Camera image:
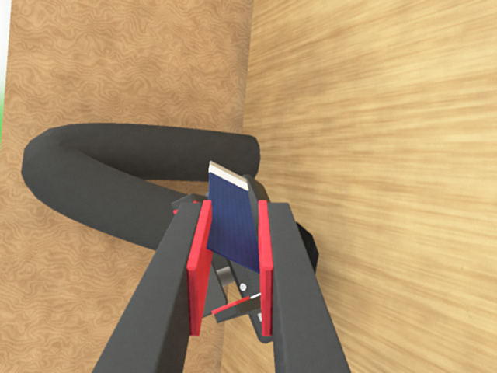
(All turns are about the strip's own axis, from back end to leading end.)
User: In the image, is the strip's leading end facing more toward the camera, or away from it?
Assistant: Away
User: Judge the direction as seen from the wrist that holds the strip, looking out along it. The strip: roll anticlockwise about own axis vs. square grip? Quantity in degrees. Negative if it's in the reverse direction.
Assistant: -29.6
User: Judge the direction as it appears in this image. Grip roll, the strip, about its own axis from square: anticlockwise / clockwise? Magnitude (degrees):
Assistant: Clockwise, 29.6°
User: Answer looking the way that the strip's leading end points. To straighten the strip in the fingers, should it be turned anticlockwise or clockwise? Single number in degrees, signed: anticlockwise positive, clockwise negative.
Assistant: 29.6
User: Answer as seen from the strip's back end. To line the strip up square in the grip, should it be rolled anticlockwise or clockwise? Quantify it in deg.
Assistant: Anticlockwise, 29.6°
